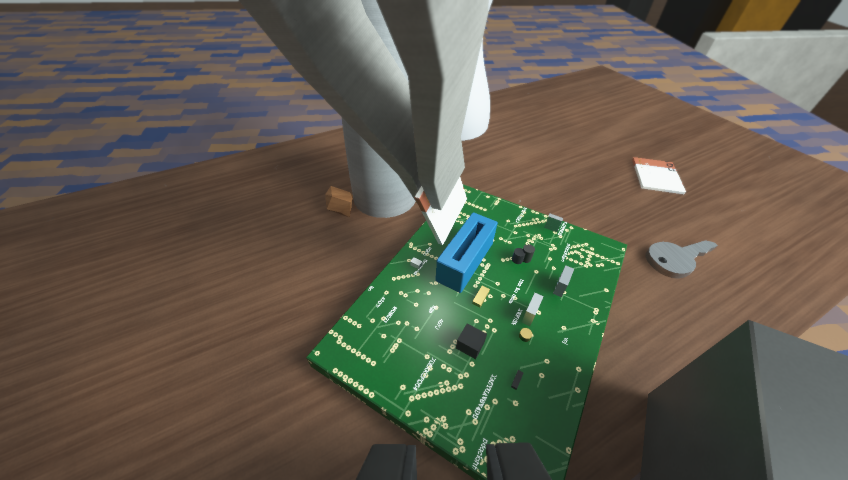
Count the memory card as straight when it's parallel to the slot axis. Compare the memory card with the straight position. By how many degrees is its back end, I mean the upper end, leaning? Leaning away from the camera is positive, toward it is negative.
-15°

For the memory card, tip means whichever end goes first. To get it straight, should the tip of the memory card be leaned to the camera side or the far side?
Lean it 15° to the camera side.

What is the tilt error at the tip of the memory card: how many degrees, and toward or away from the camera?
15° away from the camera

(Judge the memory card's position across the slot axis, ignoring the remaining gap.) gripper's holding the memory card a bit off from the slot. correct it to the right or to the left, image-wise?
to the right

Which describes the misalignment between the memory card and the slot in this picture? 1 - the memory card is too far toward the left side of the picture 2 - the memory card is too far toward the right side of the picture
1

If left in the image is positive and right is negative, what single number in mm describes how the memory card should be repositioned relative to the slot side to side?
-7.6 mm

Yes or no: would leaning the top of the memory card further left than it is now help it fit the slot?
no

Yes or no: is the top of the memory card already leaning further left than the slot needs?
yes

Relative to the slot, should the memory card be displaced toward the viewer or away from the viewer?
Toward the viewer
